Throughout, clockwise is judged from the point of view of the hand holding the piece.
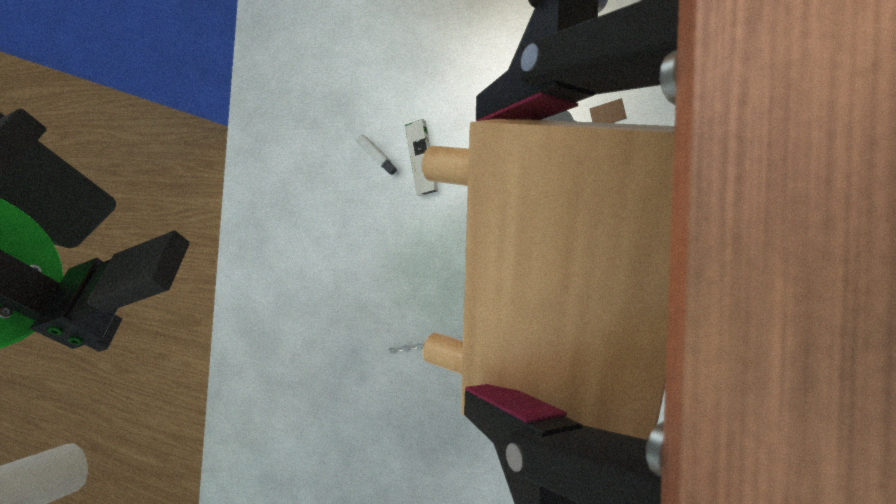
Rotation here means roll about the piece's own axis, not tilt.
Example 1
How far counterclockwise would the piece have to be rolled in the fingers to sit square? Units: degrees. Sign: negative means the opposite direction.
-18
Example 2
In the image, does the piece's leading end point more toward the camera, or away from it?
away
